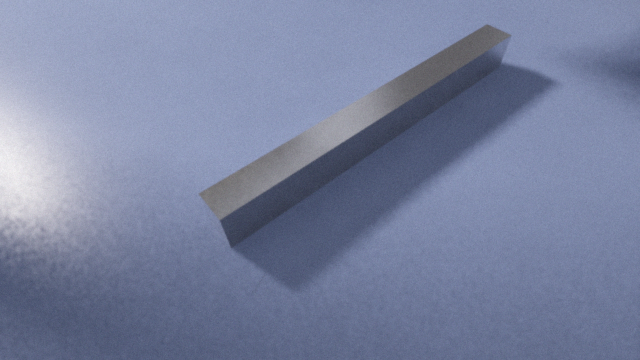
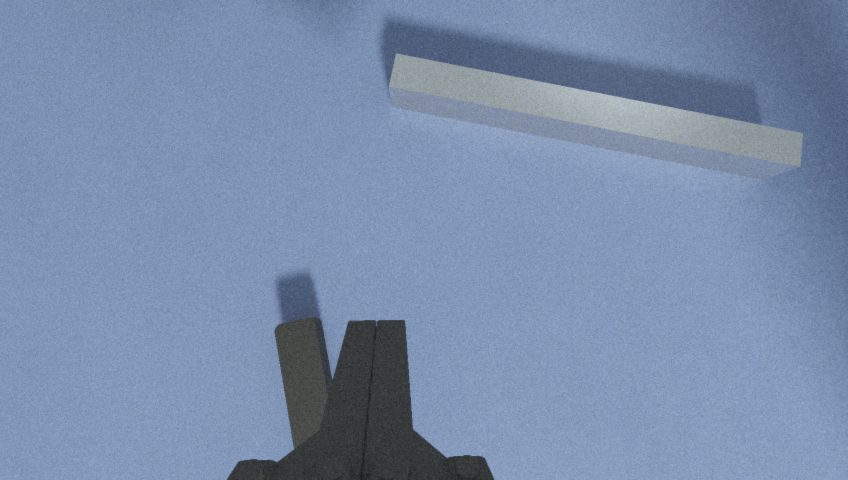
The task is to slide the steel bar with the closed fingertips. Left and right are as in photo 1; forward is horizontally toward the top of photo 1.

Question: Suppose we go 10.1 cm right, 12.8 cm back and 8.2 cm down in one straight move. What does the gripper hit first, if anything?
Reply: Nothing
